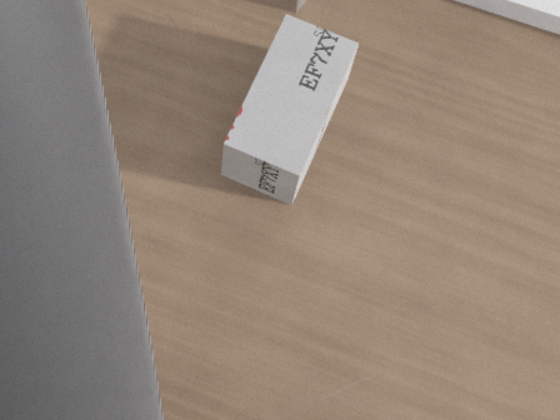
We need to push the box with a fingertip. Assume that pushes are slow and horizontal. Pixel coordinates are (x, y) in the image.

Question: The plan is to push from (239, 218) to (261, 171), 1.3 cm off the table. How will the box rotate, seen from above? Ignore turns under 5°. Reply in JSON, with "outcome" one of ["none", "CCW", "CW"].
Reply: {"outcome": "none"}
